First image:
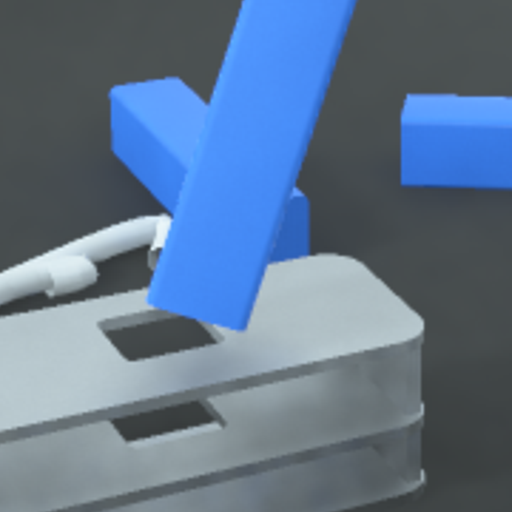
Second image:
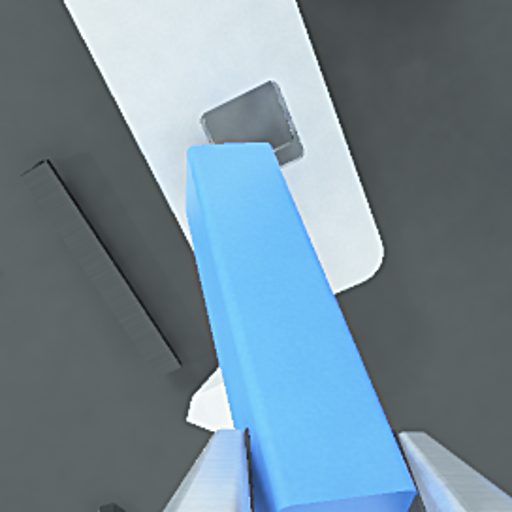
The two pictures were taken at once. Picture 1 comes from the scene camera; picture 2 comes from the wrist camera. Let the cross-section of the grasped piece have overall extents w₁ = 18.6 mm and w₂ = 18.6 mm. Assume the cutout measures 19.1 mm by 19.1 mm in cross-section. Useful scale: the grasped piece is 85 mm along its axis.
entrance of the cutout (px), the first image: (160, 331)
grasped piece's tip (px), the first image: (199, 302)
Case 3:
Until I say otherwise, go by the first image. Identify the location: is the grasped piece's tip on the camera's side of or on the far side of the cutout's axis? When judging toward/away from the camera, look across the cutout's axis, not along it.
camera's side
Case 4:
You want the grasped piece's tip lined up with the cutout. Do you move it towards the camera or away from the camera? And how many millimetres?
7.1 mm away
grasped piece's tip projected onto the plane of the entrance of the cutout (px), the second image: (225, 171)
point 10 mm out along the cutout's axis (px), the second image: (257, 146)
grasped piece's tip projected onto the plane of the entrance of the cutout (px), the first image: (200, 346)
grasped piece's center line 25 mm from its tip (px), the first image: (240, 177)
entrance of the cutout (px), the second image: (253, 137)
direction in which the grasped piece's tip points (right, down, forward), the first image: [-0.34, 0.93, 0.16]
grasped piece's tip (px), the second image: (227, 181)
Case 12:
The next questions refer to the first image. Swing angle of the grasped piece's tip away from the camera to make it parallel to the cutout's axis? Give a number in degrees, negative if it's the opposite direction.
+6
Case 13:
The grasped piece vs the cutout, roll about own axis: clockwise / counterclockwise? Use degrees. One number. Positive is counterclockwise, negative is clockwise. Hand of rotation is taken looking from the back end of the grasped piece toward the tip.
-26
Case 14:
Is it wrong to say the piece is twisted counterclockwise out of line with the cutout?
Yes
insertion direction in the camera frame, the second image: [-0.04, -0.49, 0.87]
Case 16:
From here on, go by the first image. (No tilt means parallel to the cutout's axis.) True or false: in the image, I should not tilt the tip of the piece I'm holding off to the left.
True
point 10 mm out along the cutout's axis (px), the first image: (158, 282)
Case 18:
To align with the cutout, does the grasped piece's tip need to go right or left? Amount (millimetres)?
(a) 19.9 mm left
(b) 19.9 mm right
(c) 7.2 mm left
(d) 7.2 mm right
c
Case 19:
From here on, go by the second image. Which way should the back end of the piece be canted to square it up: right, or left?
It should be canted left.
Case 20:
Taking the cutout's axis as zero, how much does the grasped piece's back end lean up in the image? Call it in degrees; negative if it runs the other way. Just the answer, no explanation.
-18
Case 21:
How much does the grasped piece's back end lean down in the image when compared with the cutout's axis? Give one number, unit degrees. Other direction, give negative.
+18
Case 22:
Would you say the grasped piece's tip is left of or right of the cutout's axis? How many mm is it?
6.3 mm left
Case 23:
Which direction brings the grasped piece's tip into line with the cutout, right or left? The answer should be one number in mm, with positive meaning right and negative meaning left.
+6.3
